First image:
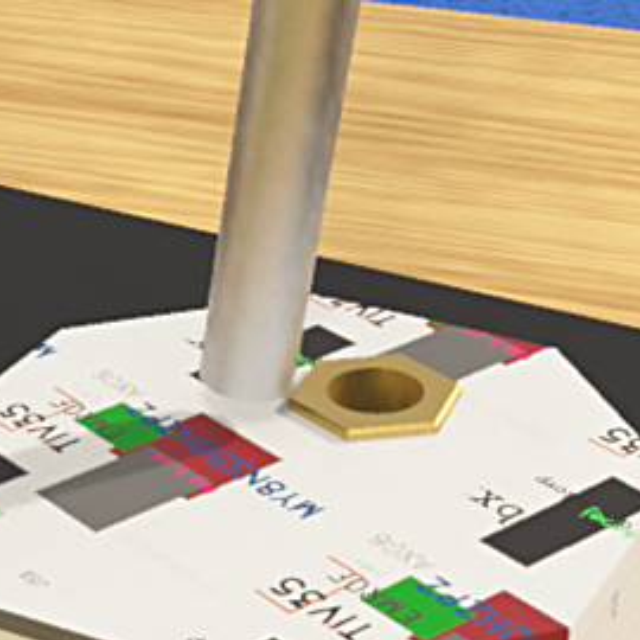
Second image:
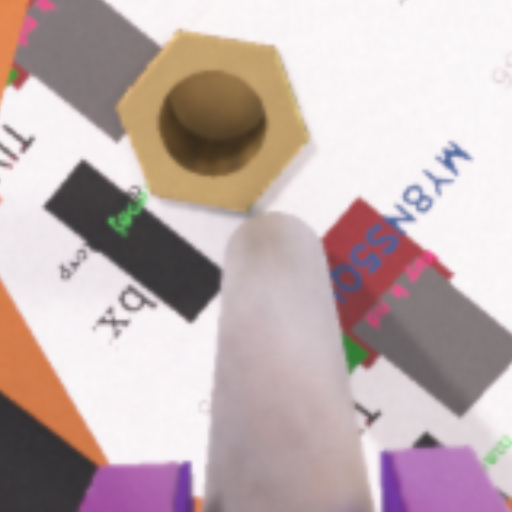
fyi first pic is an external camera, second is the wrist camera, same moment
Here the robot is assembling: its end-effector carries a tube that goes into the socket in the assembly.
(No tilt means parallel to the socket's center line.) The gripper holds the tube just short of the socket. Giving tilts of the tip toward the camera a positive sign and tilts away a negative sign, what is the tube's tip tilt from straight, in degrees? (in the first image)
-3°

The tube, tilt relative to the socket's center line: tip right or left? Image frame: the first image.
left

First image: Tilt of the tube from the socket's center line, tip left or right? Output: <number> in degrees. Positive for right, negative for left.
-8

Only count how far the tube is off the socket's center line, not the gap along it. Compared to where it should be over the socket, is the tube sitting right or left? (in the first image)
left

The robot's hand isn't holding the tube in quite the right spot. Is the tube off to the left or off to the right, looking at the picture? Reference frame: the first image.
It's off to the left.

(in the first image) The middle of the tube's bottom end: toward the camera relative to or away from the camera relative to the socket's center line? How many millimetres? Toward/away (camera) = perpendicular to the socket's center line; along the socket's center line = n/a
toward, 5.0 mm

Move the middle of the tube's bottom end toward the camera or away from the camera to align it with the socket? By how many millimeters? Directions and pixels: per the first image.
away, 5.0 mm
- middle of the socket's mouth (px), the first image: (375, 390)
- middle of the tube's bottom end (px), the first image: (246, 377)
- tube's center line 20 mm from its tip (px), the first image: (268, 235)
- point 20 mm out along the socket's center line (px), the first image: (380, 247)
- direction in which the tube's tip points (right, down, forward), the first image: [-0.12, 0.78, 0.61]
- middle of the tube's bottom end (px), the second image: (274, 262)
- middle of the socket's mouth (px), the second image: (212, 124)
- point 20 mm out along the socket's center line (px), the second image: (203, 169)
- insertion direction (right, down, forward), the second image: [0.05, -0.38, 0.92]
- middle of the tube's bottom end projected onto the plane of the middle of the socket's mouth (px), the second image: (275, 251)
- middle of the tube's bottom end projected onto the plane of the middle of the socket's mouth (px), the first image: (246, 407)

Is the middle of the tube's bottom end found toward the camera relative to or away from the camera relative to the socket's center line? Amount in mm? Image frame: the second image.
away, 14.5 mm

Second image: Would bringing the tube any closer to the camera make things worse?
No
